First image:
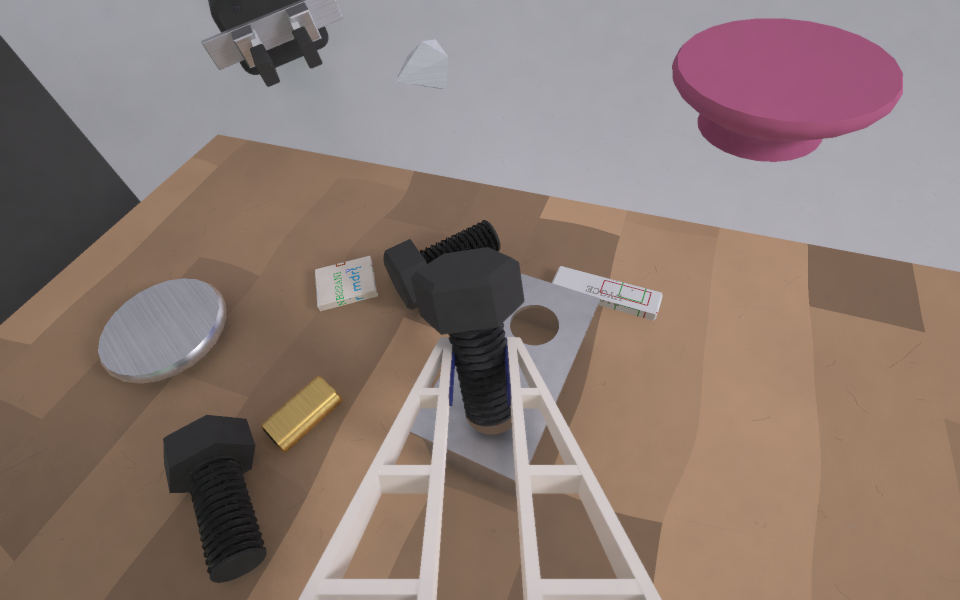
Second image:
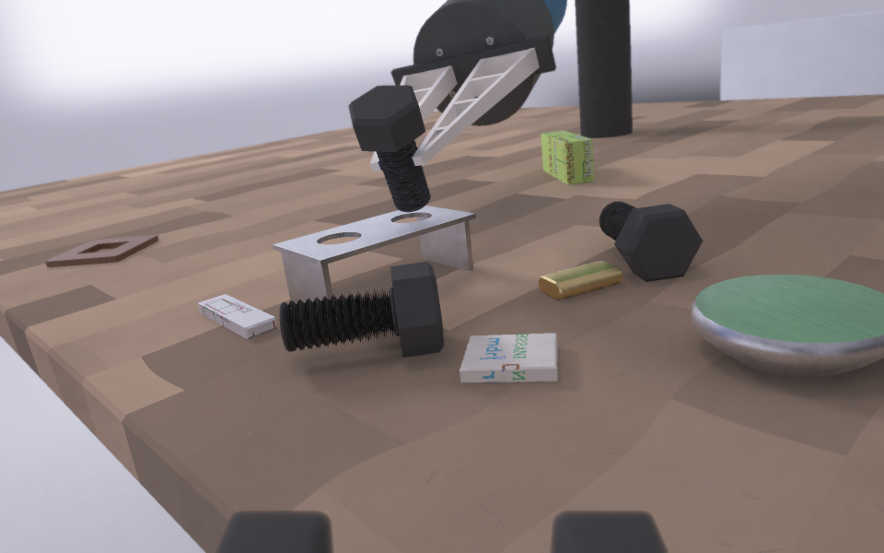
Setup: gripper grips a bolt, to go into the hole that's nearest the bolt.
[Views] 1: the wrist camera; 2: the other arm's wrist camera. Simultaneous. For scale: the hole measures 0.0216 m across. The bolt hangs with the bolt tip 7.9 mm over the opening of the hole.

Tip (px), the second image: (412, 200)
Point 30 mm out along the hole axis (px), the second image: (403, 159)
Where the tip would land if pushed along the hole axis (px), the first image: (493, 418)
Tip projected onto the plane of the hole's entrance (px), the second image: (414, 215)
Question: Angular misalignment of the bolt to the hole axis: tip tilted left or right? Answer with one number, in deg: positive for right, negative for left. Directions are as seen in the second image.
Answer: +8
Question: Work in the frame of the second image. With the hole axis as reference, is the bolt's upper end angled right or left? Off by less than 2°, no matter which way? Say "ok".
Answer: Left
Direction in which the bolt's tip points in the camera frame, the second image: [0.21, 0.68, 0.70]
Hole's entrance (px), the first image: (492, 408)
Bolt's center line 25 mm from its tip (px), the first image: (480, 353)
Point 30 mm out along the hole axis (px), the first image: (486, 371)
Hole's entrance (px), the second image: (411, 217)
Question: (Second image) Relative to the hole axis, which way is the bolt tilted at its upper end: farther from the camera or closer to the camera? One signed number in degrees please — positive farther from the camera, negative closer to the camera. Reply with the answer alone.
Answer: -27
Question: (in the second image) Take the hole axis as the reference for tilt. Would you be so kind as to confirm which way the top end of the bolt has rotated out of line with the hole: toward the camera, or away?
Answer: Toward
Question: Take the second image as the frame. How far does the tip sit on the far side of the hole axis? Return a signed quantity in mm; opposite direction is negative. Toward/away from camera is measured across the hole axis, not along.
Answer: +4.1
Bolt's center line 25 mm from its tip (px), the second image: (400, 162)
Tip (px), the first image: (491, 410)
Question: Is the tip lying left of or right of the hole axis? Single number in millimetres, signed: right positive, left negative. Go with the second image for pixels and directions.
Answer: +1.8
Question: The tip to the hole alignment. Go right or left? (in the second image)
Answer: Left
